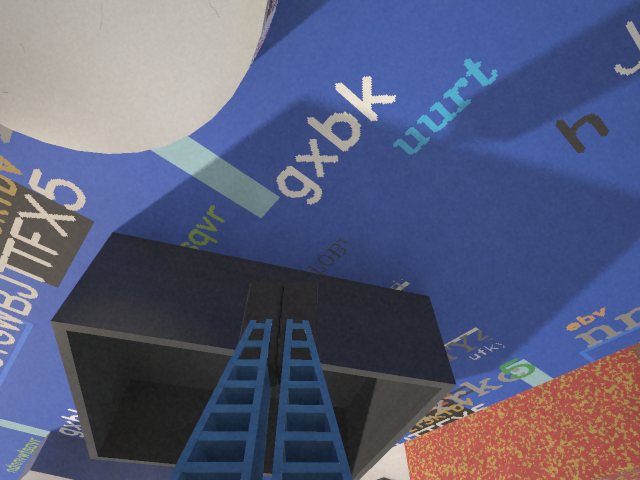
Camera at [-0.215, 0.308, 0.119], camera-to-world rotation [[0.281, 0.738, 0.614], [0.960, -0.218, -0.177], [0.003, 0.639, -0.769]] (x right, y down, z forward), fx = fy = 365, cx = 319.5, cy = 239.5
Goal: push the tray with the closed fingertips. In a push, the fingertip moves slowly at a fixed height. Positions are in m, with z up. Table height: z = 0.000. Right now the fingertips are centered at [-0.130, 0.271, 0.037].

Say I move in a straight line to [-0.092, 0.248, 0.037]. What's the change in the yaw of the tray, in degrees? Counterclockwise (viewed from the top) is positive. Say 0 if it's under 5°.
0

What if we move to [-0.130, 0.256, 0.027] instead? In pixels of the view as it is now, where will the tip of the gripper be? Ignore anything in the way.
[247, 282]

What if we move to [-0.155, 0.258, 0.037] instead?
[214, 247]
